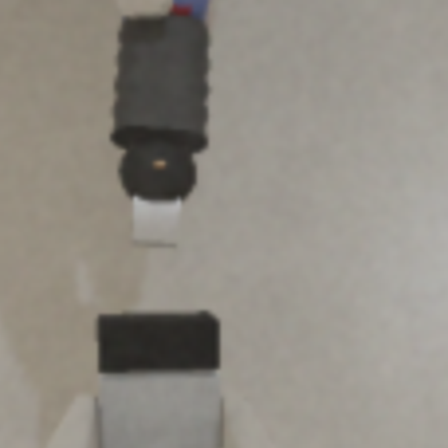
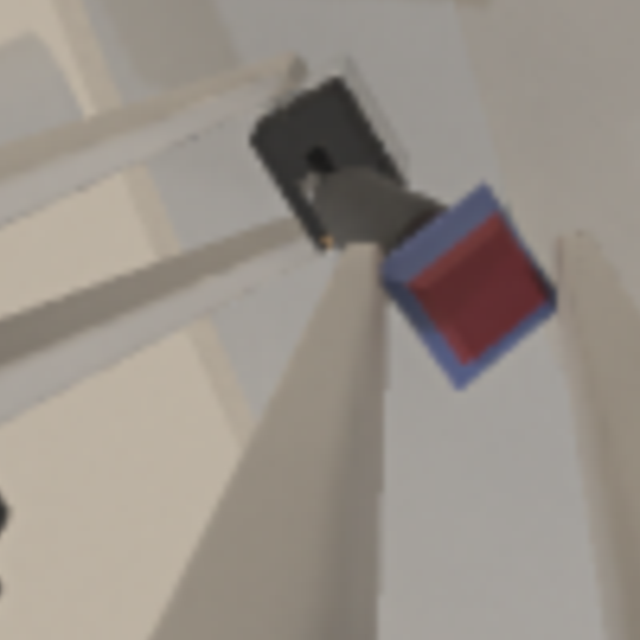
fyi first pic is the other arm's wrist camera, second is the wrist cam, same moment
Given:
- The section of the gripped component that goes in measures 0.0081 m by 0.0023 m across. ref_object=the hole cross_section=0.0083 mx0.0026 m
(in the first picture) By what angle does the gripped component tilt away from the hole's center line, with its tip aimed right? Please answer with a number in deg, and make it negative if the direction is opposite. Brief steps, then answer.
Tip at (154, 244)
30 mm back along its center line: (161, 98)
If it were straight, that would be at (151, 73)
The difference has a component of 9.5 px right
At about 5.53 px/mm, that's 9.5 / 5.53 = 1.7 mm
Its rear end leans asin(1.7 / 30) = 3° that way, so its tip points left
=> -3
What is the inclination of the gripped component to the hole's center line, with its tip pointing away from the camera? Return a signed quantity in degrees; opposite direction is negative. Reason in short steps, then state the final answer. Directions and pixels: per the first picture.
If it were straight, the gripped component would be seen about 89° from end-on
It's seen about 113° from end-on
Its rear end leans 113 - 89 = 24° farther from the camera, so its tip points closer to the camera
=> -24
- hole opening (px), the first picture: (156, 316)
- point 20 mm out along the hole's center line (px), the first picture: (154, 201)
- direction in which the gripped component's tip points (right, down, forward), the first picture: [-0.03, 0.94, -0.33]
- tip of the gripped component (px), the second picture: (320, 201)
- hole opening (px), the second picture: (327, 173)
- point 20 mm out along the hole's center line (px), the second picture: (314, 221)
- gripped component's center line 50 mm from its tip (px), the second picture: (464, 284)
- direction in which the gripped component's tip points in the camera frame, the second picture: [-0.42, -0.13, 0.90]
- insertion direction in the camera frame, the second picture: [-0.03, -0.28, 0.96]
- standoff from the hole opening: 12.5 mm
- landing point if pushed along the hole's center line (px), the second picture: (327, 173)
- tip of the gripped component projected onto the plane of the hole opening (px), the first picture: (156, 316)
